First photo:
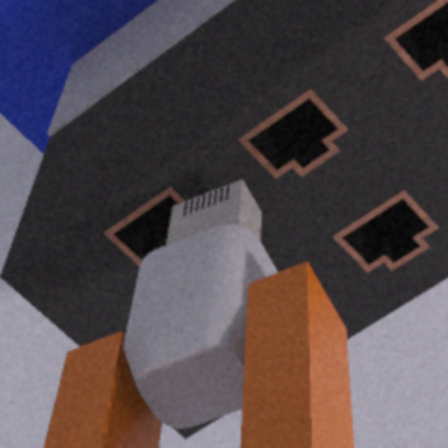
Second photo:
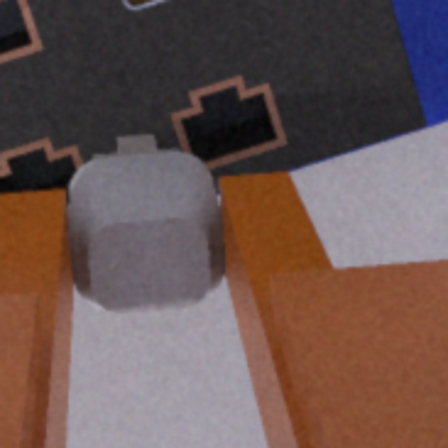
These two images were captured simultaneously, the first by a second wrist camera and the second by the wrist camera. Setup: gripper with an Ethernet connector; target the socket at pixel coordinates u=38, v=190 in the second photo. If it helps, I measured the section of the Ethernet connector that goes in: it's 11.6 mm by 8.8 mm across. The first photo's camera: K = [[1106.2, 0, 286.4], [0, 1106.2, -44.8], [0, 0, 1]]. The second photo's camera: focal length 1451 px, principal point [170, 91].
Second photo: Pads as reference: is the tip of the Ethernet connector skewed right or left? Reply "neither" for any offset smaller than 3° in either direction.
neither
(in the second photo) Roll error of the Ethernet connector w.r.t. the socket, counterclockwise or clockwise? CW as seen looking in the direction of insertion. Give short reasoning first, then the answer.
Across its tip, its midline runs from [95, 177] to [180, 170]
Matched to the socket, that would run from [97, 187] to [178, 161]
So it's rolled about 14° clockwise
Final answer: Clockwise
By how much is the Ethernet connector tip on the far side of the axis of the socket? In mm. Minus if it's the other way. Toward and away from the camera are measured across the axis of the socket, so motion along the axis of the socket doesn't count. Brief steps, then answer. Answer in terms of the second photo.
The second photo: tip at [138, 174], socket at [38, 190]
The first photo: tip at [217, 208], socket at [293, 134]
Let g be the gap along the axis, d the offset away from the second photo's camera, and s the offset to the right in the second photo
s ≈ 13.7 mm
In the second photo it looks -3.9 mm out along the axis: 0.29 g + 0.95 d - 0.11 s = -3.9
In the first photo it looks 11.0 mm out along the axis: 0.54 g - 0.79 d + 0.28 s = 11.0
Solving: g = 6.6 mm, d = -4.5 mm
Final answer: -4.5
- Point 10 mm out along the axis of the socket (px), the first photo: [293, 172]
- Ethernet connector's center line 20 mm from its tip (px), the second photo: [144, 221]
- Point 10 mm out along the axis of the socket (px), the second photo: [35, 212]
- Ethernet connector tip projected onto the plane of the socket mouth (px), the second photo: [136, 161]
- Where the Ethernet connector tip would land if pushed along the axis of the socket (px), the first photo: [220, 182]
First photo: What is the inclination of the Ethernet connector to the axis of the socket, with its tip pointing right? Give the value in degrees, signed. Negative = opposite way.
1
